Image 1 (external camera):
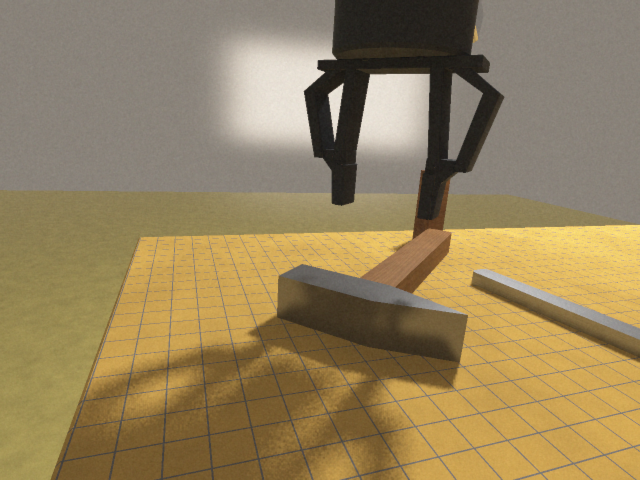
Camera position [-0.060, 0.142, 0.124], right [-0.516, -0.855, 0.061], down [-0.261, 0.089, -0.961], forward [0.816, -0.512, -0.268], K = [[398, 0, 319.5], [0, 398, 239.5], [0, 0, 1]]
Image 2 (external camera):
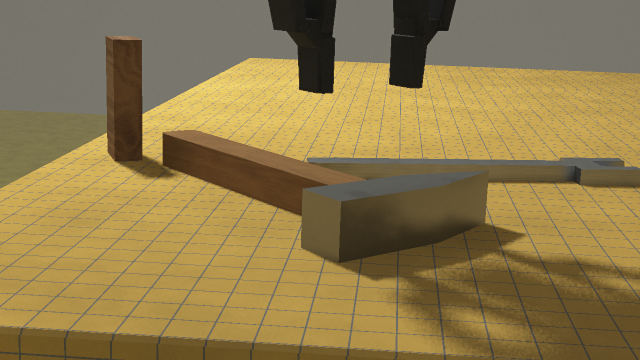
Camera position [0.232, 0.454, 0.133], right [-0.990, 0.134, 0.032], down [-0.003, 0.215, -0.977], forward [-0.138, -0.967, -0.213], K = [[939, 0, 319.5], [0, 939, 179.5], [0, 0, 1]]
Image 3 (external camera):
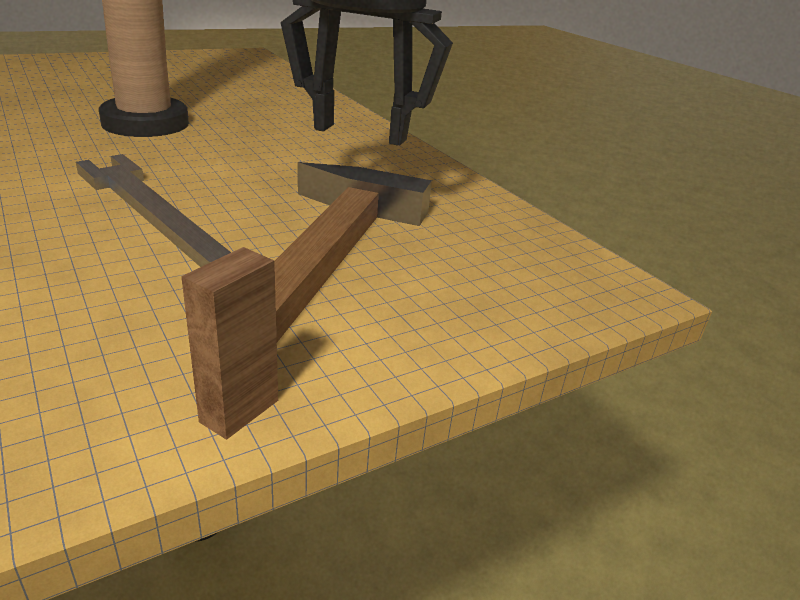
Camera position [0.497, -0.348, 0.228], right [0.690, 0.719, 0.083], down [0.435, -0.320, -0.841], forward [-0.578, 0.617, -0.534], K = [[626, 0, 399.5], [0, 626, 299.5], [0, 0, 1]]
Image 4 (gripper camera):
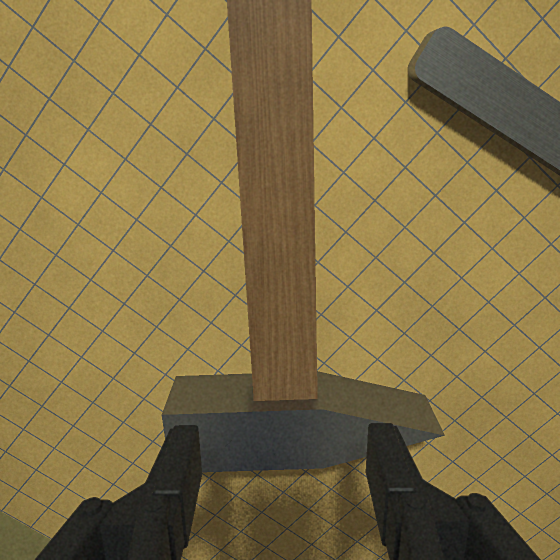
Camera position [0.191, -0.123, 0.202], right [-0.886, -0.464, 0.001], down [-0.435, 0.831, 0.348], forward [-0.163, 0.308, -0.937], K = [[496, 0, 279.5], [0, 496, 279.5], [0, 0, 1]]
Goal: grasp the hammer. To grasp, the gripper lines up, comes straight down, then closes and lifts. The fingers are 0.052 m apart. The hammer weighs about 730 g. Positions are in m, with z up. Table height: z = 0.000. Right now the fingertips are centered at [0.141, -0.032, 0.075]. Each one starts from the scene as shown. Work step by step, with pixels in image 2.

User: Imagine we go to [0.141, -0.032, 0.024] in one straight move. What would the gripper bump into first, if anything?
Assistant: Path of the gripper's tip: [362, 88] to [358, 182]
Height above the table: 0.075 m to 0.024 m
Nothing is in the way.
Answer: Nothing

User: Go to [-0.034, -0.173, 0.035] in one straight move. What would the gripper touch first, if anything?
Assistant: Path of the gripper's tip: [362, 88] to [569, 125]
Height above the table: 0.075 m to 0.035 m
Nothing is in the way.
Answer: Nothing

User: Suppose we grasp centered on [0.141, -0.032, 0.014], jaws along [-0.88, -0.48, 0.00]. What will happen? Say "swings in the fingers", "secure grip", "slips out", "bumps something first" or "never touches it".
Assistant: Open fingertips: [318, 206] and [394, 196]
Their height above the table: 0.014 m
Way in: clear.
The fingers overlap it by 0.009 m from their tips.
Width at the pads: 0.027 m
Once gripped, the pads press on it head-on.
Weight: about 730 g
Center of mass: [376, 208], 0.019 m horizontally from the middle of where it's gripped
The pads can hold that.
Answer: secure grip
